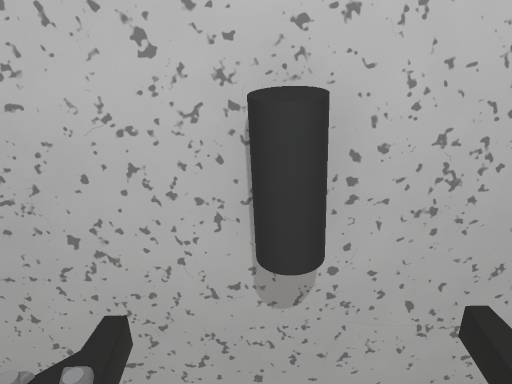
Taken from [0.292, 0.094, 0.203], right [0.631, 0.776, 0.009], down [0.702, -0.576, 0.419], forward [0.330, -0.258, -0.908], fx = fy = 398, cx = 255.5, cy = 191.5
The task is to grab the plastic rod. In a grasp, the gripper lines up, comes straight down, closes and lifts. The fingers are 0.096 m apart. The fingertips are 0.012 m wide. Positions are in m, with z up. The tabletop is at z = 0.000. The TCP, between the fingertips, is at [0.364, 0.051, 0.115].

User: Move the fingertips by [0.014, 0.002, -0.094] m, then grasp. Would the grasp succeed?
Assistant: Yes.

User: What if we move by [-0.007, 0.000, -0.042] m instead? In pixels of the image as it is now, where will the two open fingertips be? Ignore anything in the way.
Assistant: [148, 239] and [400, 232]

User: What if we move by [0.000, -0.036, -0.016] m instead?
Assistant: [71, 347] and [346, 339]

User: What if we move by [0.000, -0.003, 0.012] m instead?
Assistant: [111, 370] and [475, 360]

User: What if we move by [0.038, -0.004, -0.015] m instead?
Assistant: [210, 368] and [479, 360]

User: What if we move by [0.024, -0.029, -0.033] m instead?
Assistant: [146, 340] and [385, 334]

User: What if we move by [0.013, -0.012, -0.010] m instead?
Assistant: [144, 348] and [433, 340]
